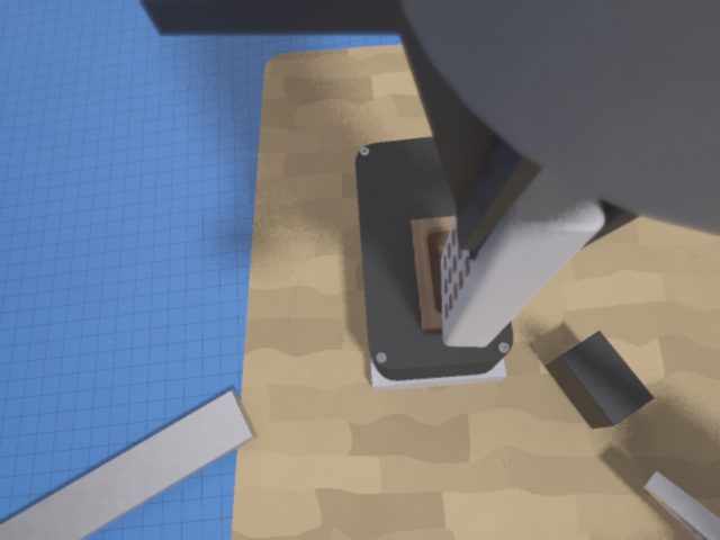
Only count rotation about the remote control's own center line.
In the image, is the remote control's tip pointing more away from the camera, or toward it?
Away

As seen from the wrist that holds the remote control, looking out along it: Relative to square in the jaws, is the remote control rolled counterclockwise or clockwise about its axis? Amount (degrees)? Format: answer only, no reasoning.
0 deg

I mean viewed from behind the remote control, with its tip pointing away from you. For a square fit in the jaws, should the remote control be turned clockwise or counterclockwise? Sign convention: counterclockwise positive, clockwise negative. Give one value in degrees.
0
